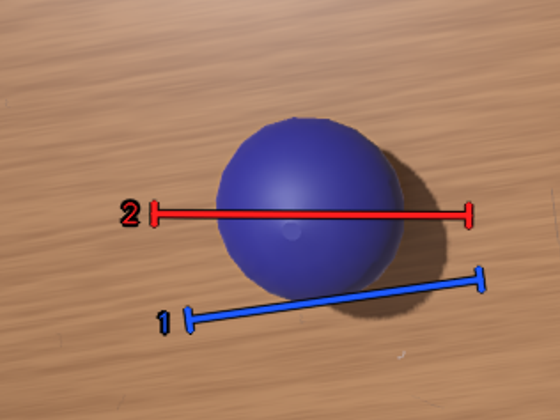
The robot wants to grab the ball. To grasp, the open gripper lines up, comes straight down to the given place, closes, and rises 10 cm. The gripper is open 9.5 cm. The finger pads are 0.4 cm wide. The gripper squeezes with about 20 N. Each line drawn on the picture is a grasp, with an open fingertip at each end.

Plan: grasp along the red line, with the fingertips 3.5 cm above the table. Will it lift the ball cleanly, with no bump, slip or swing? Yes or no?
Yes
